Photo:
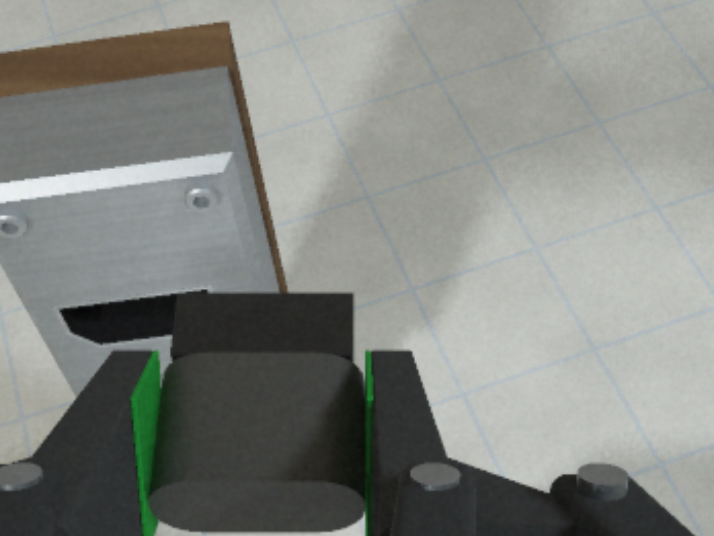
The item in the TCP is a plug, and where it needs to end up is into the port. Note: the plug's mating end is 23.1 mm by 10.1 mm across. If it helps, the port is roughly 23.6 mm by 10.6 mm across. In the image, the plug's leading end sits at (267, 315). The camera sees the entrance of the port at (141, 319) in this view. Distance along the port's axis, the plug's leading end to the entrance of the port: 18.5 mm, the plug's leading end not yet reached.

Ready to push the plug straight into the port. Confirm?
No. Tilt the plug's rear end 6° right, pivoting on its leading end. Turn it 5° counterclockwise, as seen from its rear end. Shift the plug 18 mm left and 25 mm away from the camera. Then push it straight in.
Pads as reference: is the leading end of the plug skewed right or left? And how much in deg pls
0°
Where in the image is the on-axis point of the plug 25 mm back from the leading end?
(259, 475)
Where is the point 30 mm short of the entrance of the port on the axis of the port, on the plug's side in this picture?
(140, 483)
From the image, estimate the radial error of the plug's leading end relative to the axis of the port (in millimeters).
31 mm
